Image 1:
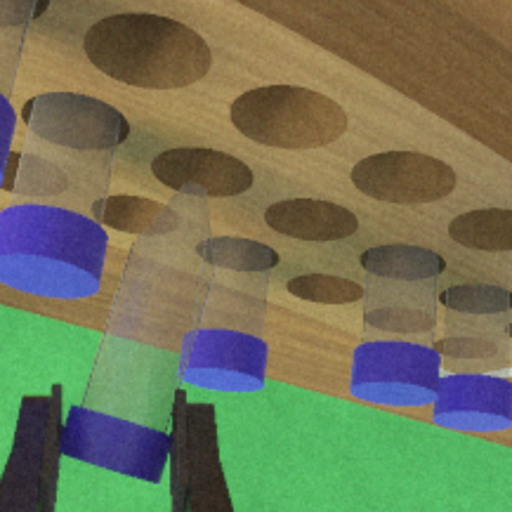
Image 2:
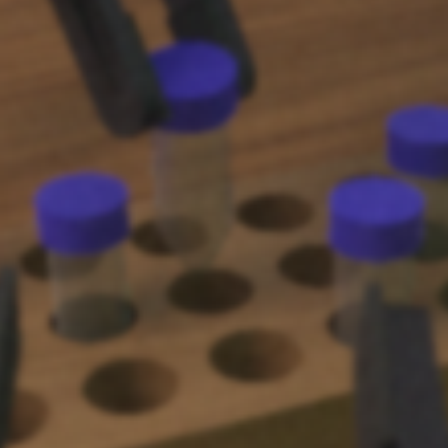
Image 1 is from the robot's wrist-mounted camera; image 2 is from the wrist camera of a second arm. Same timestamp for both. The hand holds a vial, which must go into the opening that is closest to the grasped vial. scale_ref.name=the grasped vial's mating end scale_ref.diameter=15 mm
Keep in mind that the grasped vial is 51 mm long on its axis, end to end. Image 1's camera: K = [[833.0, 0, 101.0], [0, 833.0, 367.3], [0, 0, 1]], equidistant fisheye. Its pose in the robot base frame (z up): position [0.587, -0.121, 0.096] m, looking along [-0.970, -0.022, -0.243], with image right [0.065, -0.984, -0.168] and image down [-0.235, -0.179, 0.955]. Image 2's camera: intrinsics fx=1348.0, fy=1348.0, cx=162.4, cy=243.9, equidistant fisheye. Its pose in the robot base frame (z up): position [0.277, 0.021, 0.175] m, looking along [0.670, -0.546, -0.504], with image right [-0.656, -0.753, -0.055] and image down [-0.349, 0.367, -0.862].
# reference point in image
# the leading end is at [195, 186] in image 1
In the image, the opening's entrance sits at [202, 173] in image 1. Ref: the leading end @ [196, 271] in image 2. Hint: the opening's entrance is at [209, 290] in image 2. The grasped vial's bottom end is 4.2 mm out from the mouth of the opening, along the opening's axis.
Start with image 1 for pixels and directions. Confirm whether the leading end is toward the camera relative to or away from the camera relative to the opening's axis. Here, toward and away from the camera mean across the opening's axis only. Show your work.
Image 1: leading end at [195, 186], opening at [202, 173]
Image 2: leading end at [196, 271], opening at [209, 290]
Let g be the gap along the axis, d the offset away from image 1's camera, and s the offset to the right in image 1
s ≈ -0.9 mm
In image 1 it looks 2.5 mm out along the axis: 0.88 g + 0.47 d = 2.5
In image 2 it looks 4.2 mm out along the axis: 0.84 g - 0.36 d + 0.39 s = 4.2
Solving: g = 4.3 mm, d = -2.7 mm
=> Toward

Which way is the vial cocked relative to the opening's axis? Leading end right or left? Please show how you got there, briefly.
Leading end at [195, 186]
50 mm back along its center line: [109, 463]
If it were straight, that would be at [152, 471]
The difference has a component of 44.9 px left
At about 6.18 px/mm, that's 44.9 / 6.18 = 7.3 mm
Its back end leans asin(7.3 / 50) = 8° that way, so its leading end points right
=> Right

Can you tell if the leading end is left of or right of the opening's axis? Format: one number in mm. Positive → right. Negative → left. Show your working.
Leading end at [195, 186], opening at [202, 173]
Gap along the axis ≈ 4.2 mm
Pushed straight in, it lands at [198, 165]
Its miss has a component of 4.8 px left
Scale that way ≈ 5.62 px/mm
Offset = 4.8 / 5.62 = 0.9 mm
=> -0.9

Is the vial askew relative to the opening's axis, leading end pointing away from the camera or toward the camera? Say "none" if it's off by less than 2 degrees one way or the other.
Toward

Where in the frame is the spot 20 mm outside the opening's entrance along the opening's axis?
[187, 275]

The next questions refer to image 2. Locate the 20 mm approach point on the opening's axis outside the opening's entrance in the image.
[205, 206]

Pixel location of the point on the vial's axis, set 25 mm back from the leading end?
[192, 178]

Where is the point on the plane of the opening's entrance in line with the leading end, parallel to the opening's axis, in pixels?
[197, 288]

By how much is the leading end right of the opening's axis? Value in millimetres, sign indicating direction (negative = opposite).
-2.5

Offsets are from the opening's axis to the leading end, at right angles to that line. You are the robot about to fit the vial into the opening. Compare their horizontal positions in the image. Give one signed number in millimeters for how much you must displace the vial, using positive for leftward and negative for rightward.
-2.5 mm

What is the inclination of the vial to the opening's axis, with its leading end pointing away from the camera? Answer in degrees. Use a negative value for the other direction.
12

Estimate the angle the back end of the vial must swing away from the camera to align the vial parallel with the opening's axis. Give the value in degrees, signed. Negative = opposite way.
12
